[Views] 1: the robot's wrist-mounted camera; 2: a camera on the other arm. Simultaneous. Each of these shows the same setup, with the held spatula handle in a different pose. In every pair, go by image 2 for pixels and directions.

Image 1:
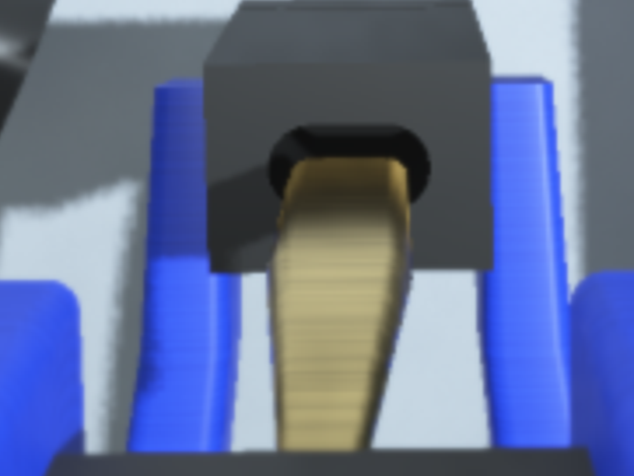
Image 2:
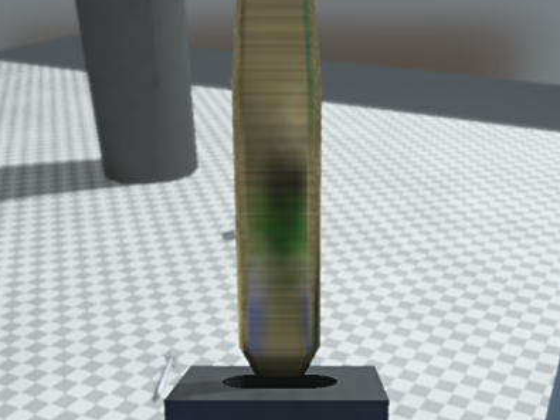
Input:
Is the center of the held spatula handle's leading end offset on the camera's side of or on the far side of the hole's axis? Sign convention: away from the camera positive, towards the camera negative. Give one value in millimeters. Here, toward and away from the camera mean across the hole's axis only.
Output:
0.0
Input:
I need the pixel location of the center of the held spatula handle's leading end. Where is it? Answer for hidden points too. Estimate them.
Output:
[279, 374]
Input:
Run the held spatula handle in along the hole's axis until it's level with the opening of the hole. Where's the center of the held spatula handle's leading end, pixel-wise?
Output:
[279, 381]

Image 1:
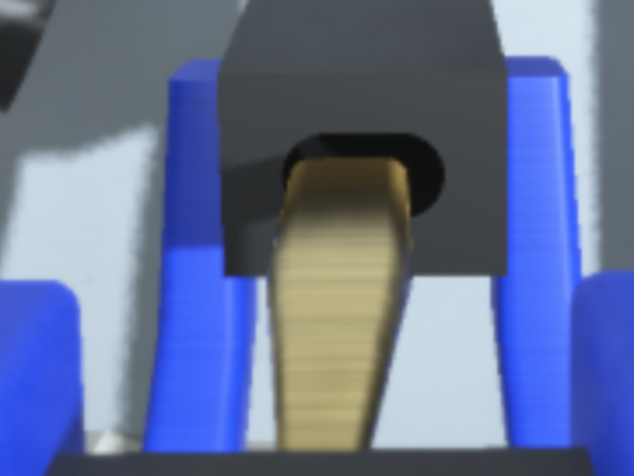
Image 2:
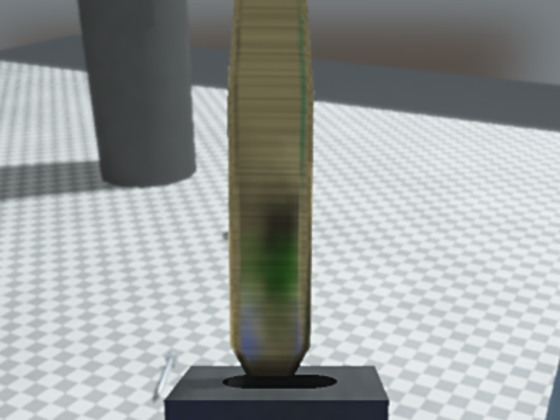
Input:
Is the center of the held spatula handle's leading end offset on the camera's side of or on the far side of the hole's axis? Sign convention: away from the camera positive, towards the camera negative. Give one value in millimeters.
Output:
0.9
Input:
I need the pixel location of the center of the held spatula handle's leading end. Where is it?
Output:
[270, 374]
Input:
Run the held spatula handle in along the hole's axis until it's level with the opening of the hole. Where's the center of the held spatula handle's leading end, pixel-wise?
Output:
[270, 379]

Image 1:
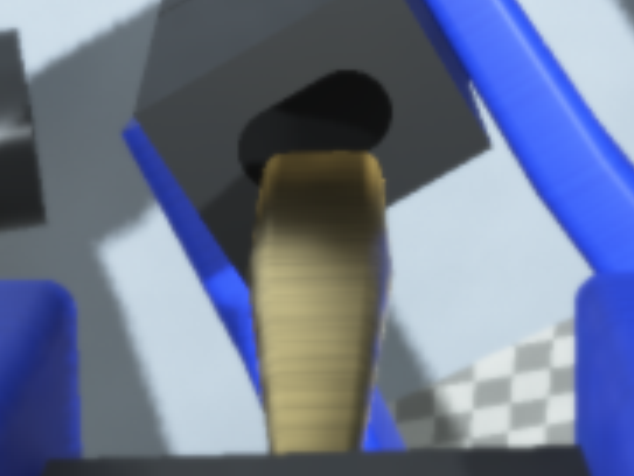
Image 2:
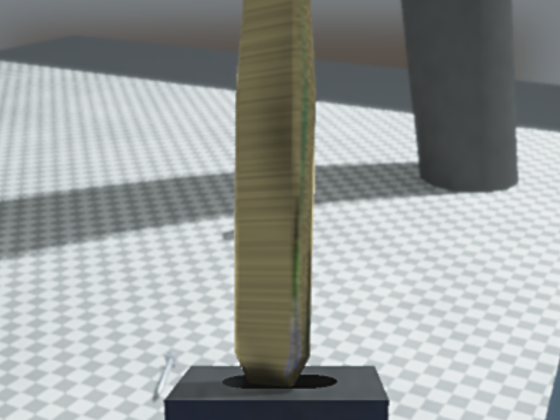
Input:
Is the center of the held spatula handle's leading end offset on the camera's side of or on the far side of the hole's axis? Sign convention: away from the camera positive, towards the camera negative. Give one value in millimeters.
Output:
-3.1
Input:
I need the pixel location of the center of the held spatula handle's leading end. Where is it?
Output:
[271, 383]
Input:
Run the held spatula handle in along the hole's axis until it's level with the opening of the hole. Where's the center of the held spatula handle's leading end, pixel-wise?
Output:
[271, 386]

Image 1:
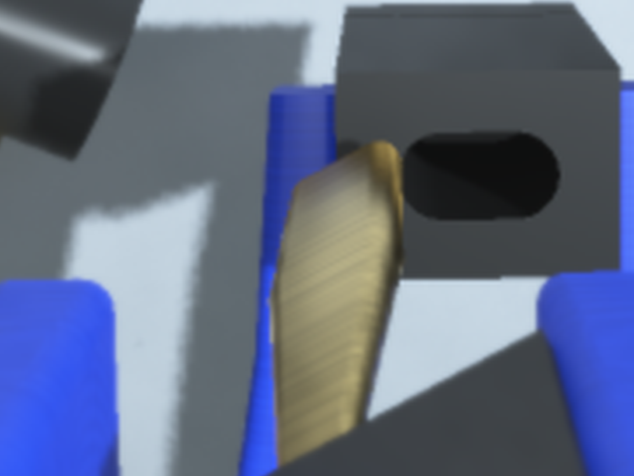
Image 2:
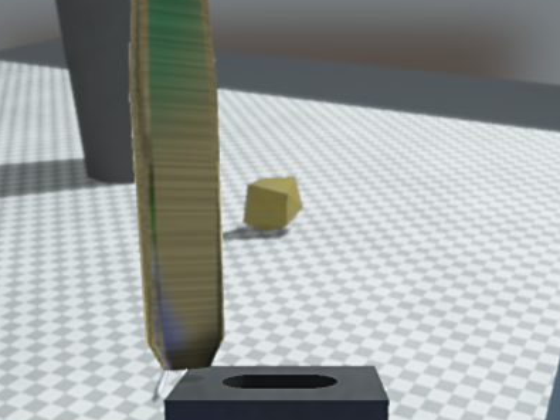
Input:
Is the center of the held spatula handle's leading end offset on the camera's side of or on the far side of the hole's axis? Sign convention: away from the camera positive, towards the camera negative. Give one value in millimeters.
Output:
2.5
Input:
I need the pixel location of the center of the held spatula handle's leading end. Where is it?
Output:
[187, 367]
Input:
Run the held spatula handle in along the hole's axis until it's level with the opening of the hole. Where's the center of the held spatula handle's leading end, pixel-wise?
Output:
[187, 379]
